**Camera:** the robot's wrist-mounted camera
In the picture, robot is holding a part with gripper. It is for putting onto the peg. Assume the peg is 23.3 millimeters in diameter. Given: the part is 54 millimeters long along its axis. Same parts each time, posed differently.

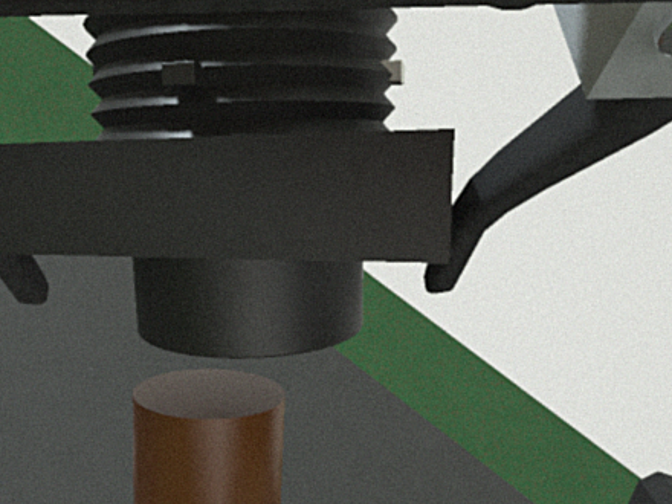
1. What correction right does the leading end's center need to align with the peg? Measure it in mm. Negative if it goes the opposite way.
-6.0
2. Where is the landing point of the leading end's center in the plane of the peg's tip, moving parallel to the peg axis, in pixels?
(248, 391)

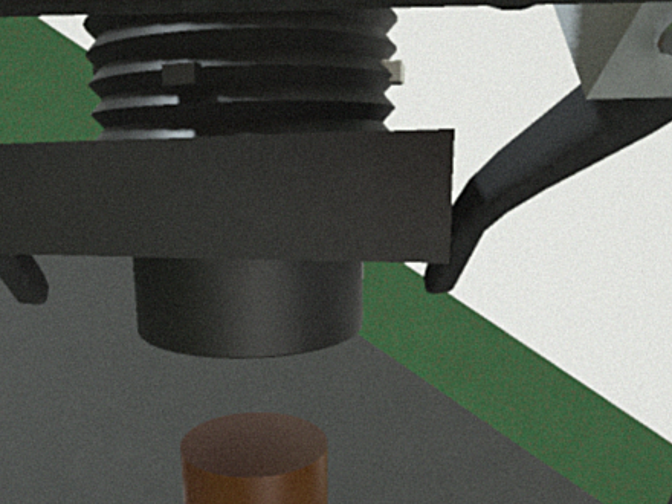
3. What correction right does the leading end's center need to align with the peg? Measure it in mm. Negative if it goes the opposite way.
0.0
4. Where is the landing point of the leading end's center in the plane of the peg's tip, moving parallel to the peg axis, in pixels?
(254, 441)

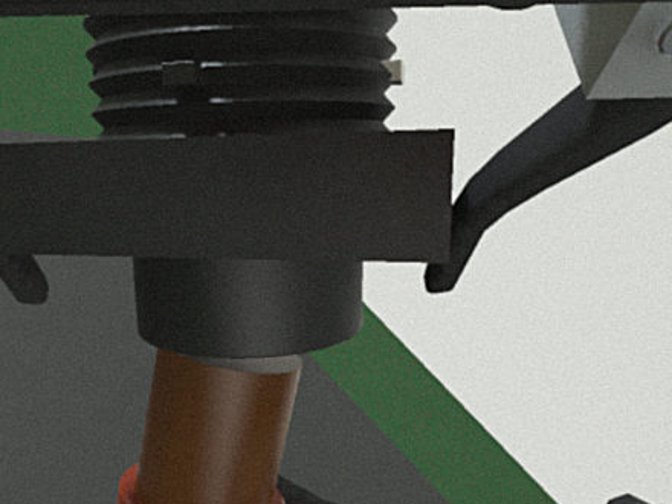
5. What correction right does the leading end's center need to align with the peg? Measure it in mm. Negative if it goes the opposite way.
-2.2
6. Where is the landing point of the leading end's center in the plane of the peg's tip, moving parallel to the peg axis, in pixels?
(243, 359)

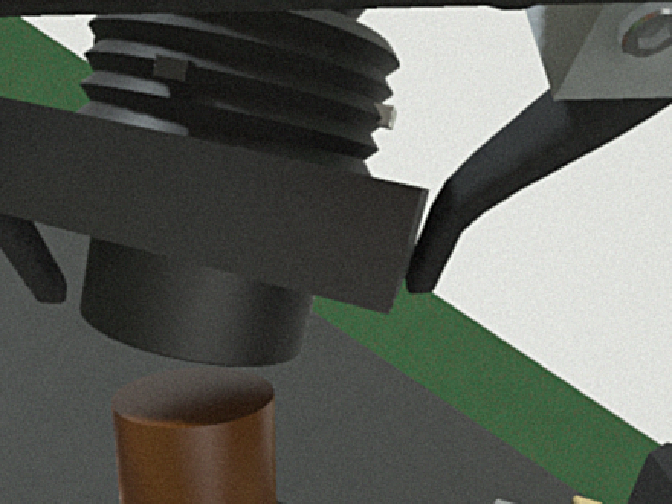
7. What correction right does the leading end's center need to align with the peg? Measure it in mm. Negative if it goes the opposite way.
-0.5
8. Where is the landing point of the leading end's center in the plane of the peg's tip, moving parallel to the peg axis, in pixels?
(196, 378)
